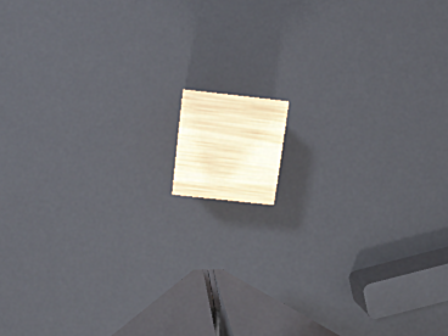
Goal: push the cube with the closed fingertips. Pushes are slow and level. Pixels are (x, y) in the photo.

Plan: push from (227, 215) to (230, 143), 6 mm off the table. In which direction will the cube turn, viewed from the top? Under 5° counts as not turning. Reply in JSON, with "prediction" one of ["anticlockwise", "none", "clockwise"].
{"prediction": "anticlockwise"}
